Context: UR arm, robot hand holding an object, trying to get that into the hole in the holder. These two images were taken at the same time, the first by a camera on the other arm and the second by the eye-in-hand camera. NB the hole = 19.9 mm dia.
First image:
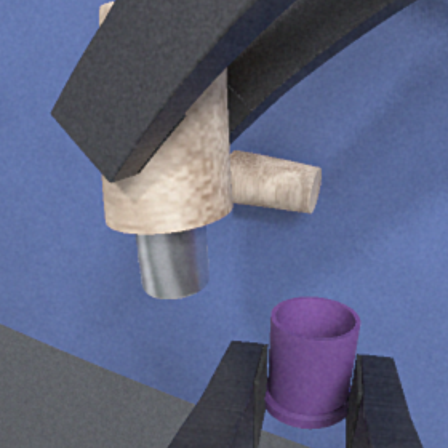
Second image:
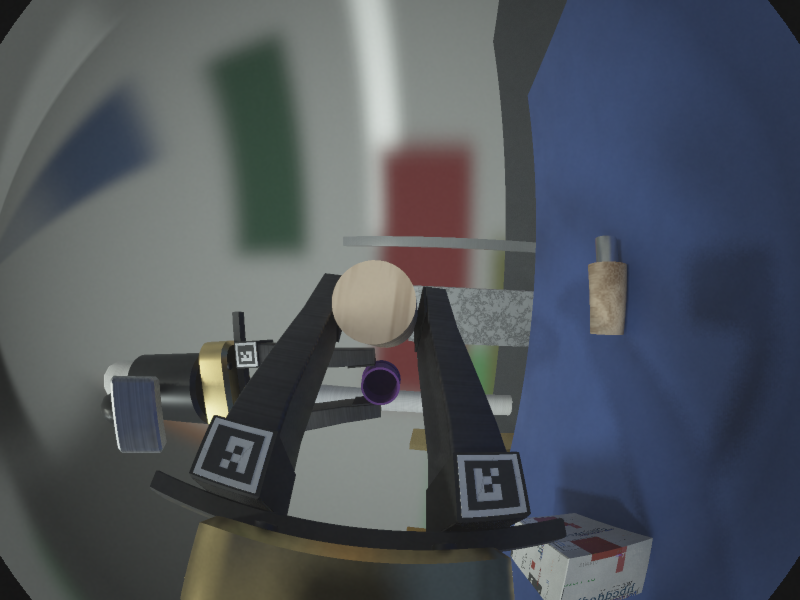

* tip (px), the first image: [176, 282]
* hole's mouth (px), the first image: [316, 316]
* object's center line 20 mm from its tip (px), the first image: [169, 213]
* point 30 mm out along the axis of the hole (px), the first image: [329, 199]
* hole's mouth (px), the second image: [380, 386]
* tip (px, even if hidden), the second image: [388, 318]
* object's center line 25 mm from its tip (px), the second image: [384, 314]
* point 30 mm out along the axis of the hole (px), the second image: [378, 398]
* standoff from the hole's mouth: 2 mm
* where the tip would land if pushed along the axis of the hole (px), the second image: [388, 318]
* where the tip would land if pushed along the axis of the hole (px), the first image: [176, 288]
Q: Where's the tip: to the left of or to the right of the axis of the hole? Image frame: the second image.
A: right
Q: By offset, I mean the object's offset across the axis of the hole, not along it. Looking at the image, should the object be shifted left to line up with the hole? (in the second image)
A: Yes
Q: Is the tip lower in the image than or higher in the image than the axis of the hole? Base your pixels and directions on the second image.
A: higher
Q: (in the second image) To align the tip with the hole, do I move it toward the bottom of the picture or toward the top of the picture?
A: down
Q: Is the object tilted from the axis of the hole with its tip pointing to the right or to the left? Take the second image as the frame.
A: right
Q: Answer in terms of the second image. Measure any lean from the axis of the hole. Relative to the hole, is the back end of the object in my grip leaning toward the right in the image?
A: No
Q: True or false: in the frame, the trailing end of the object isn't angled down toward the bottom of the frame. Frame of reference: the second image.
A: True
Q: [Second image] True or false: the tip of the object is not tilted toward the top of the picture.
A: True
